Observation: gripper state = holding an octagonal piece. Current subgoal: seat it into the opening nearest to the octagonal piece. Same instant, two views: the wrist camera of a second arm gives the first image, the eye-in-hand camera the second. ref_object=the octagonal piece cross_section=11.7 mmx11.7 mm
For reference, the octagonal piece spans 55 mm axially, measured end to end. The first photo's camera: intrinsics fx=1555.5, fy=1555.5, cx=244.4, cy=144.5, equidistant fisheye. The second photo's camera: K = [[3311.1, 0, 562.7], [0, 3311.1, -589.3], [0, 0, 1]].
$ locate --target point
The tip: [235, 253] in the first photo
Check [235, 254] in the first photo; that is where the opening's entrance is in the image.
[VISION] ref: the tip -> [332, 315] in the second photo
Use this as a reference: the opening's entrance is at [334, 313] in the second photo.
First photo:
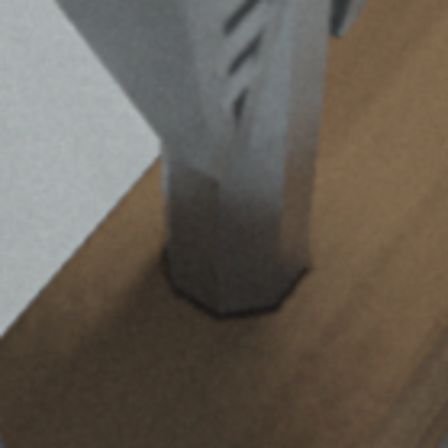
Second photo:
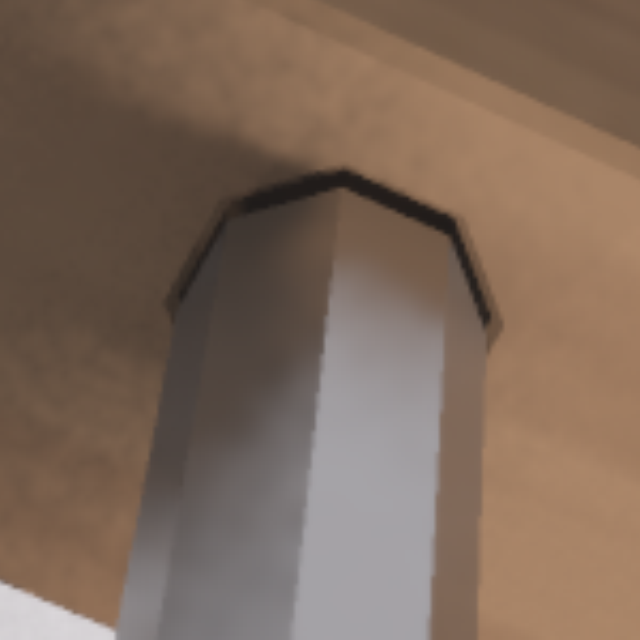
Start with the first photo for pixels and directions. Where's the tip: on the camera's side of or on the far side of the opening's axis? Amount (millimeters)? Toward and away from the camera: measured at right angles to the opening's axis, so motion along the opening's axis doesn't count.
0.1 mm to the camera's side
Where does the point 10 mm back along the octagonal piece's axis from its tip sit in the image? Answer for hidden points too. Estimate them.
[236, 192]
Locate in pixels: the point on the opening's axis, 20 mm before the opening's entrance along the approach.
[237, 122]
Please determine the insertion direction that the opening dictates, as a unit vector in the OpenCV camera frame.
[-0.01, 0.57, 0.82]
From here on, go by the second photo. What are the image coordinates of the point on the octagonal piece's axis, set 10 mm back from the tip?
[316, 464]
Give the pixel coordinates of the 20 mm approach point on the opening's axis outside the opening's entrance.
[299, 632]
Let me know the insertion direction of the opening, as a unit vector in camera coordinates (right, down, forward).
[-0.01, -0.30, 0.95]
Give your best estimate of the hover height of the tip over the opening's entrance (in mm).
0.2
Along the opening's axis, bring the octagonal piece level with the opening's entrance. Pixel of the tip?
[332, 313]
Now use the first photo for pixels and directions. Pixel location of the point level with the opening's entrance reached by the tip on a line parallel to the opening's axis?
[235, 254]
